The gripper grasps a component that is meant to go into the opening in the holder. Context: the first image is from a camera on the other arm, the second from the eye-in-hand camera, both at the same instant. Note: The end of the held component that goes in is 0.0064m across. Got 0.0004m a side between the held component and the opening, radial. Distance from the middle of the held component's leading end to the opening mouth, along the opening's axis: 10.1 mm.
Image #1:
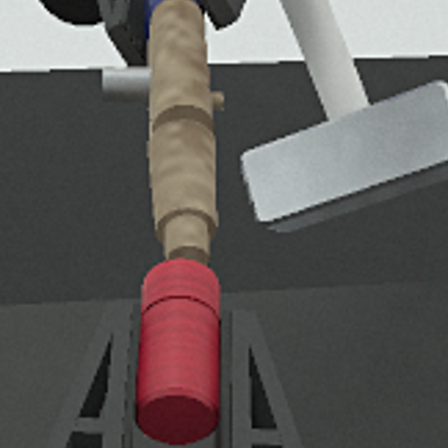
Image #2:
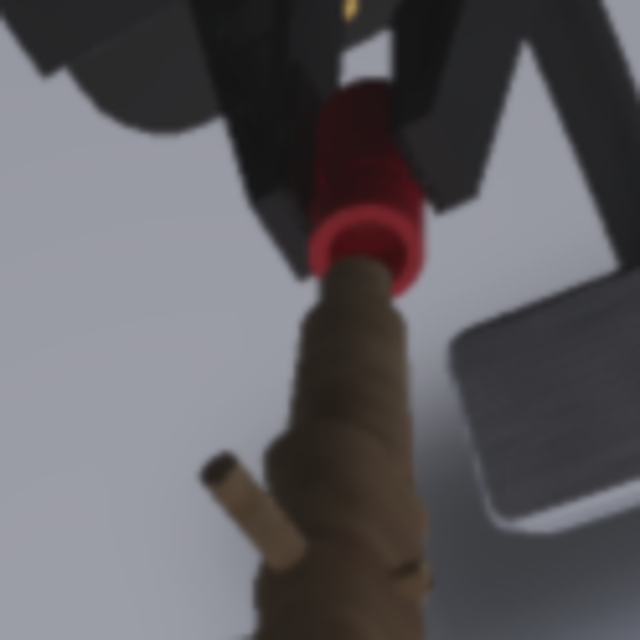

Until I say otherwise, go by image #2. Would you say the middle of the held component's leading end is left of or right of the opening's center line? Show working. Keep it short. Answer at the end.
Leading end at [355, 284], opening at [367, 256]
Gap along the axis ≈ 10.1 mm
Pushed straight in, it lands at [358, 221]
Its miss has a component of 10.5 px left
Scale that way ≈ 11.17 px/mm
Offset = 10.5 / 11.17 = 0.9 mm
=> left
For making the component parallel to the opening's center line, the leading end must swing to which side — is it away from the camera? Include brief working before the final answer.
If it were straight, the component would be seen about 33° from end-on
It's seen about 40° from end-on
Its rear end leans 40 - 33 = 7° away from the camera, so its leading end points toward the camera
=> yes
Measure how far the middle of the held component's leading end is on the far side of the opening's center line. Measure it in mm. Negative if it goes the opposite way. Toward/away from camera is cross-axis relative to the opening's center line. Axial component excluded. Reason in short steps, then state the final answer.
Leading end at [355, 284], opening at [367, 256]
Gap along the axis ≈ 10.1 mm
Pushed straight in, it lands at [358, 221]
Its miss has a component of 34.6 px toward the camera
Scale that way ≈ 9.85 px/mm
Offset = 34.6 / 9.85 = 3.5 mm
=> -3.5
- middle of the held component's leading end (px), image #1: [187, 260]
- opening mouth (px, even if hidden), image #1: [181, 288]
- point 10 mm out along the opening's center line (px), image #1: [182, 241]
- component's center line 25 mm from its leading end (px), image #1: [181, 147]
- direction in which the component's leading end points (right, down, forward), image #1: [-0.01, 0.77, -0.64]
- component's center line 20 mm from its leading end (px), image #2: [348, 447]
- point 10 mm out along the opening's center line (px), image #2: [365, 319]
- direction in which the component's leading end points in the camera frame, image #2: [0.06, -0.82, 0.58]
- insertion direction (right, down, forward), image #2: [0.05, -0.74, 0.67]
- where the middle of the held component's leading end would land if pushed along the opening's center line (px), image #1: [186, 307]
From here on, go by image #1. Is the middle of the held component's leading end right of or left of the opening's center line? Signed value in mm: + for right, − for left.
0.8
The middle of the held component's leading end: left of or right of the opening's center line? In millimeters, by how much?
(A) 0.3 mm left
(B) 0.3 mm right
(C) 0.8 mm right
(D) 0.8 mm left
C
